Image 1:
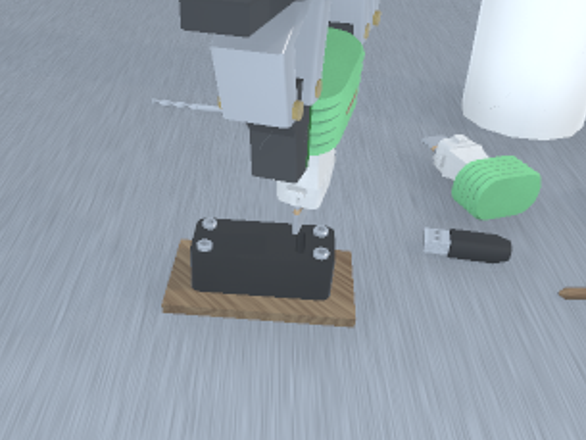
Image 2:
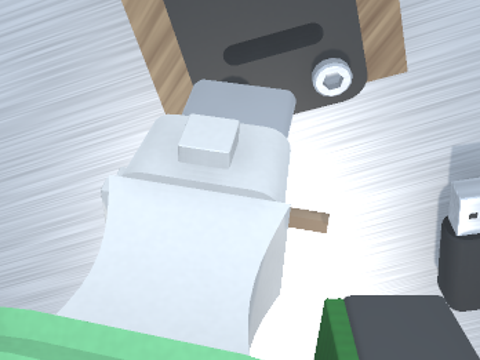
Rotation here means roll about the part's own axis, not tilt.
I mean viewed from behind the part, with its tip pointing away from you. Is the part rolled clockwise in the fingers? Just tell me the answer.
No

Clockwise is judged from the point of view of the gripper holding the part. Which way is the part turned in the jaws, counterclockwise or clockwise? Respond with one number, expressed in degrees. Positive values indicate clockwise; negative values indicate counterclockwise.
-1.7

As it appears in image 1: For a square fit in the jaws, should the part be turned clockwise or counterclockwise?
Clockwise

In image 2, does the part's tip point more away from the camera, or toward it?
Away
